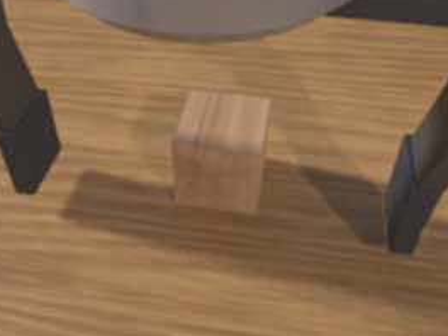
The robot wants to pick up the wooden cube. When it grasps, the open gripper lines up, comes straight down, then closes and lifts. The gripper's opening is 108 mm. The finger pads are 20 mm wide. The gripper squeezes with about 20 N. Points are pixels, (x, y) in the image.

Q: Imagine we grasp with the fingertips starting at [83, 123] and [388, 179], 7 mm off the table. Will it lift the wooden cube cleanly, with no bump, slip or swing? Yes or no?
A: Yes
